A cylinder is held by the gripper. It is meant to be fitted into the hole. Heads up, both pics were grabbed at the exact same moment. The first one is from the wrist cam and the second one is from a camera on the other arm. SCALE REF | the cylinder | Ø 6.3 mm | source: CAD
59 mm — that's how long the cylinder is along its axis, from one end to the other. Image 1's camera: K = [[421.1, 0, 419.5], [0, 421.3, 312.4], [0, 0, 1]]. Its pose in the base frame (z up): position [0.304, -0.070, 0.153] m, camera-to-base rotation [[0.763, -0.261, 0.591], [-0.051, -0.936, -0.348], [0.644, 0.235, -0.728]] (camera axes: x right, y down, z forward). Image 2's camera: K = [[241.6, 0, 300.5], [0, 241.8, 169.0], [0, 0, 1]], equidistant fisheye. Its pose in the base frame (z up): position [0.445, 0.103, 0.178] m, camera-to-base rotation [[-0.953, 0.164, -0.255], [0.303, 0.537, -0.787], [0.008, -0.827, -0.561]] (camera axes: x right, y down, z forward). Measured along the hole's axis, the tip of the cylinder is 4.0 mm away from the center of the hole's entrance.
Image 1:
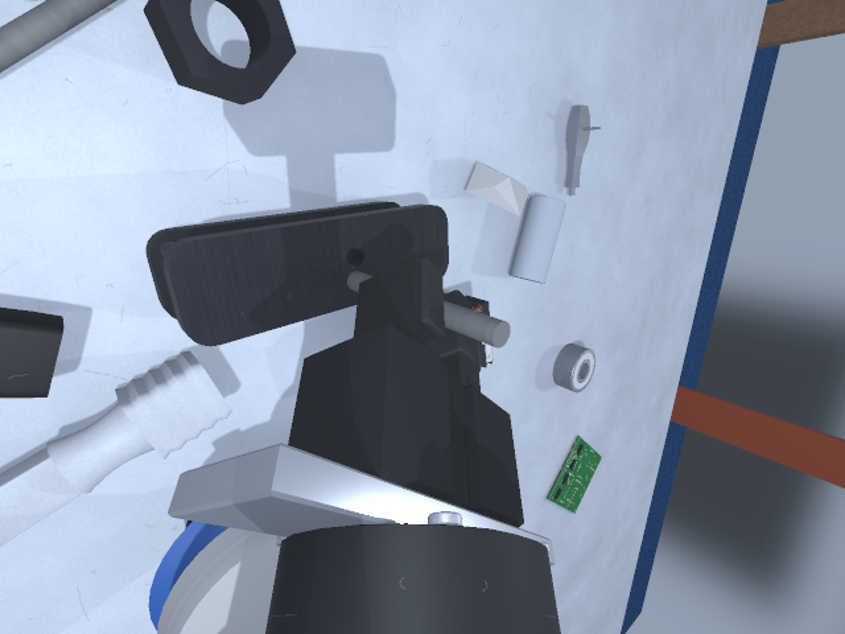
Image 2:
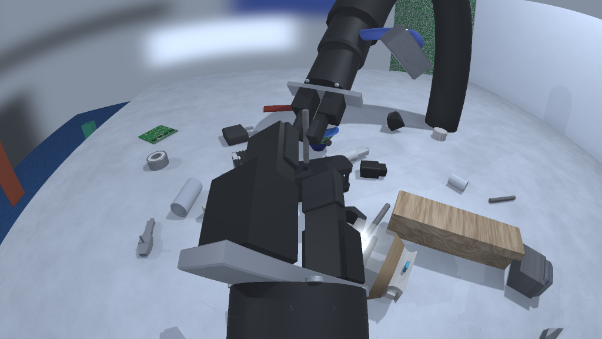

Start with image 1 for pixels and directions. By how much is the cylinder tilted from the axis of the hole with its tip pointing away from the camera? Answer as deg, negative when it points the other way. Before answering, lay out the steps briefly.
Tip at (355, 280)
50 mm back along its center line: (472, 323)
If it were straight, that would be at (468, 319)
The difference has a component of 5.2 px farther from the camera
At about 2.72 px/mm, that's 5.2 / 2.72 = 1.9 mm
Its rear end leans asin(1.9 / 50) = 2° that way, so its tip points closer to the camera
Final answer: -2
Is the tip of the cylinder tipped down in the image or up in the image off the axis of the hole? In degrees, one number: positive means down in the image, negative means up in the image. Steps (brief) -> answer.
Tip at (355, 280)
50 mm back along its center line: (472, 323)
If it were straight, that would be at (468, 319)
The difference has a component of 3.8 px down in the image
At about 4.21 px/mm, that's 3.8 / 4.21 = 0.9 mm
Its rear end leans asin(0.9 / 50) = 1° that way, so its tip points up in the image
Final answer: -1
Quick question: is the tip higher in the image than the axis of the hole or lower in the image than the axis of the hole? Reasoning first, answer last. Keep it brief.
Tip at (355, 280), hole at (355, 257)
Gap along the axis ≈ 4.0 mm
Pushed straight in, it lands at (349, 278)
Its miss has a component of 22.3 px down in the image
Scale that way ≈ 3.05 px/mm
Offset = 22.3 / 3.05 = 7.3 mm
Final answer: Lower
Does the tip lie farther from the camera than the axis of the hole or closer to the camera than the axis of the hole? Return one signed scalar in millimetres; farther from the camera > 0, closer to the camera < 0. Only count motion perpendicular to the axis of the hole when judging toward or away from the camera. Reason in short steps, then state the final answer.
Image 1: tip at (355, 280), hole at (355, 257)
Image 2: tip at (306, 162), hole at (305, 168)
Let g be the gap along the axis, d the offset away from image 1's camera, and s the offset downward in image 1
s ≈ 7.3 mm
In image 1 it looks 1.8 mm out along the axis: 0.54 g + 0.84 d - 0.04 s = 1.8
In image 2 it looks 7.4 mm out along the axis: 0.83 g + 0.06 d + 0.56 s = 7.4
Solving: g = 4.0 mm, d = -0.1 mm
Final answer: -0.1
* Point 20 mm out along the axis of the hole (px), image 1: (391, 266)
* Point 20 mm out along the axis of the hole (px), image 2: (305, 152)
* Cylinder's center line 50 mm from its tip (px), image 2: (305, 118)
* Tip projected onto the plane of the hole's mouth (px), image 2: (306, 165)
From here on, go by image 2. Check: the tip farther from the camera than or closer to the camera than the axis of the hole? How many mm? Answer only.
Farther, 7.3 mm
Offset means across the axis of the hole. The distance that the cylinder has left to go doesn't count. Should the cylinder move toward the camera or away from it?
toward
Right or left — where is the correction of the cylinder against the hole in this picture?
Left
